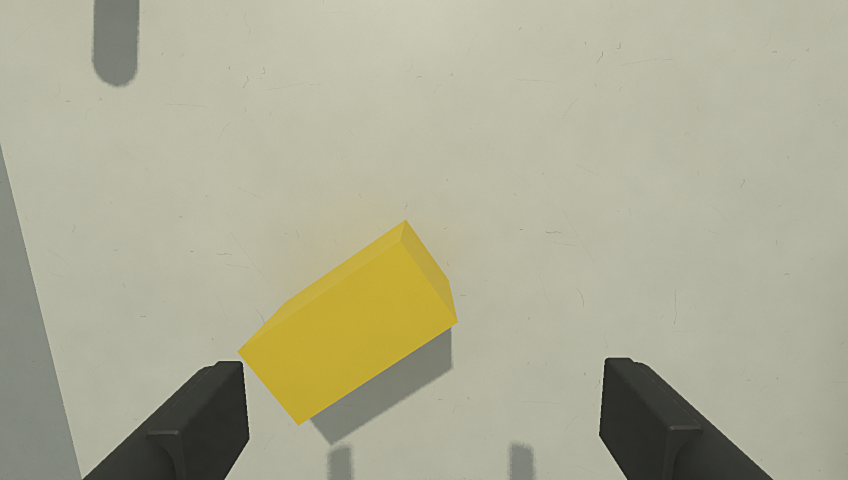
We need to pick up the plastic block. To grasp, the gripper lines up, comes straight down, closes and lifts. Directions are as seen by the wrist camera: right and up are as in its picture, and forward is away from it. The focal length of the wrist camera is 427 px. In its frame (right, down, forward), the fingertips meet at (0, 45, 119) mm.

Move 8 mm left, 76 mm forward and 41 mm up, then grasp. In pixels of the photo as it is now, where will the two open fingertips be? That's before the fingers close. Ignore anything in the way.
(297, 248) and (514, 247)

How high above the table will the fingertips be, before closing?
83 mm

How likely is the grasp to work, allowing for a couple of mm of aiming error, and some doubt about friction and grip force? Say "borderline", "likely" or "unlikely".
unlikely
